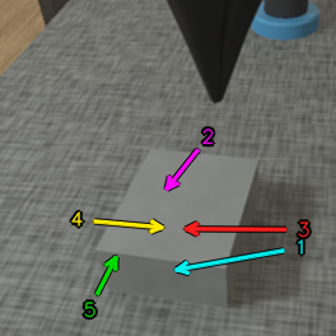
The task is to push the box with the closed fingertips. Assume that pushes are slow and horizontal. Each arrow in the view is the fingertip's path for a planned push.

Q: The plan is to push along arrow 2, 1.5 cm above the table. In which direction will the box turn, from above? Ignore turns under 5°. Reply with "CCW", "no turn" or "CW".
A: CCW
